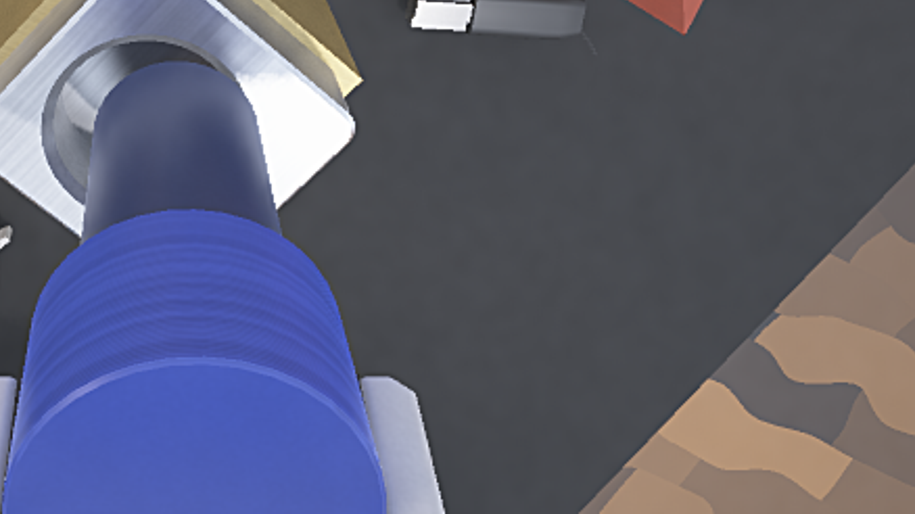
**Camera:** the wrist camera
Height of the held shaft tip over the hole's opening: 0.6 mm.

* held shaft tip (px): (176, 137)
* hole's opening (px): (147, 132)
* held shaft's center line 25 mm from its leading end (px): (180, 217)
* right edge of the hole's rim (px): (241, 131)
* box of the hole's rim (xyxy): [52, 45, 241, 215]
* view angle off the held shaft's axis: 28.3°
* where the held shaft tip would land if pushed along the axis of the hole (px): (176, 136)
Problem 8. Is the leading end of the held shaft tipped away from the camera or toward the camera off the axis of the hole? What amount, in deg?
0.0°
